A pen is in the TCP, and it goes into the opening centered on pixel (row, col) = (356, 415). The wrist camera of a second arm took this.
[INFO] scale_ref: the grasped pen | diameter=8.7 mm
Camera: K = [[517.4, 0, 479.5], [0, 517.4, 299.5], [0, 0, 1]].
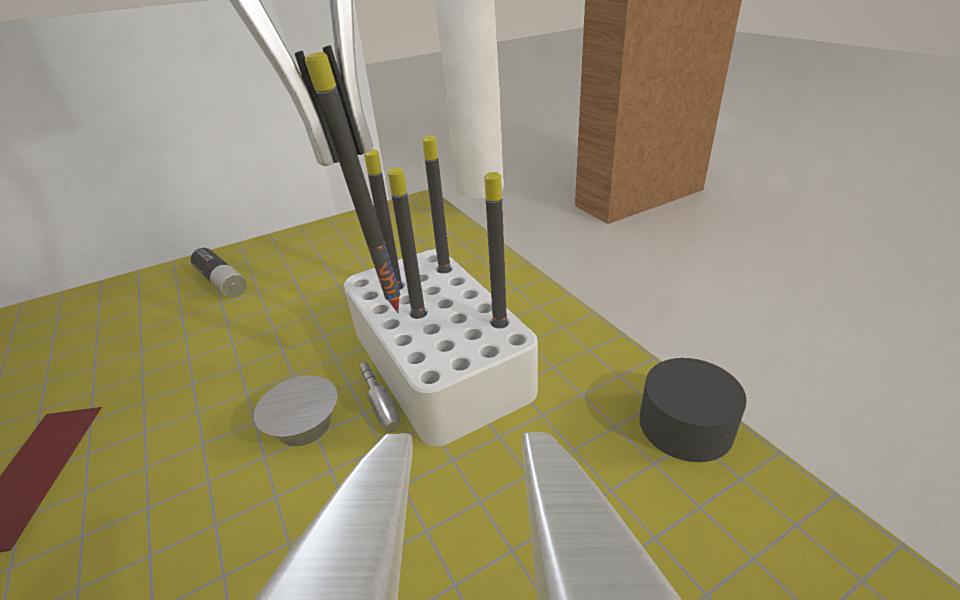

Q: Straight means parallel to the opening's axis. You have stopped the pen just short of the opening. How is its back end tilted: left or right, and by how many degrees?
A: Left, 5°
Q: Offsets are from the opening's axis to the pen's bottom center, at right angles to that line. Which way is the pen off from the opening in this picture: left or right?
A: left
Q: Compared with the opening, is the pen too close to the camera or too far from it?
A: Too far
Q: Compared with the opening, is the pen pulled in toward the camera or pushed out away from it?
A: Pushed out
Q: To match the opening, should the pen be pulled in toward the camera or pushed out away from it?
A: Pulled in
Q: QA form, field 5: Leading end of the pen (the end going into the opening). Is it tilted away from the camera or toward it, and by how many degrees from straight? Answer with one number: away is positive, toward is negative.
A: 3°
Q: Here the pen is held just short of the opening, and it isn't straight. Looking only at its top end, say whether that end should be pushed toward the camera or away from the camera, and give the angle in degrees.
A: Away from the camera, 3°
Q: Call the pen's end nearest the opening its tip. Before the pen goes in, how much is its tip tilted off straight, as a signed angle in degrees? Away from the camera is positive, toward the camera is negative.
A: +3°
